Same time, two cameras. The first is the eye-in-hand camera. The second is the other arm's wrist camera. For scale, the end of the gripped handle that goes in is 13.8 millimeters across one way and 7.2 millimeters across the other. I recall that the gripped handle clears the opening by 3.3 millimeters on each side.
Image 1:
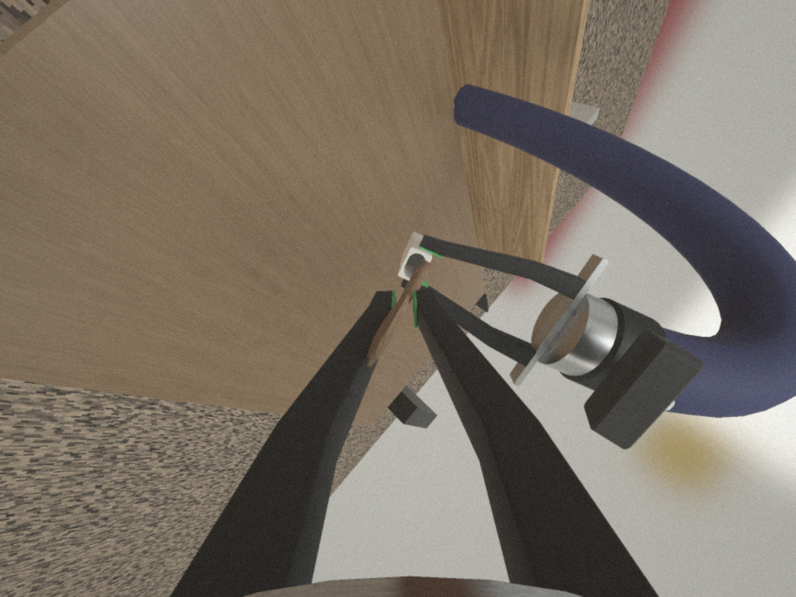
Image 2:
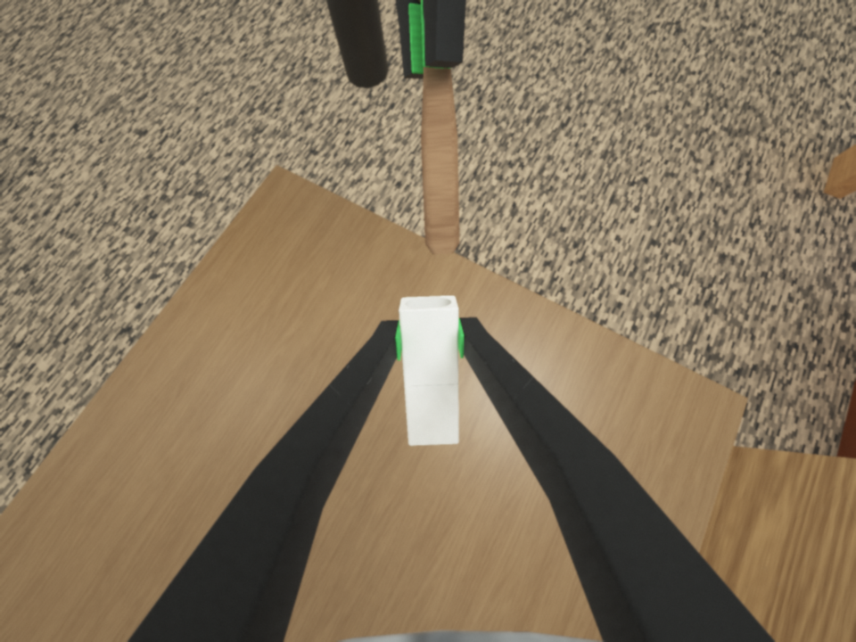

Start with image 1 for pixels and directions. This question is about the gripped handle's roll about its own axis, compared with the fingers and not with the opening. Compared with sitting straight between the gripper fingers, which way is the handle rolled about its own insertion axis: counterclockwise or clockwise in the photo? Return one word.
clockwise
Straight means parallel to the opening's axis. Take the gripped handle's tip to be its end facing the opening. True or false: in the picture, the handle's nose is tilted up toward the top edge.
False
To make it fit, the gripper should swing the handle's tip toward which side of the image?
Left
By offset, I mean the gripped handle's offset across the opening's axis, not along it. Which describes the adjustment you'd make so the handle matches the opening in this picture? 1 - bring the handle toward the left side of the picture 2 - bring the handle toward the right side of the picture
1
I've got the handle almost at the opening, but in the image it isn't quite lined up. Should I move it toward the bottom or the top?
bottom
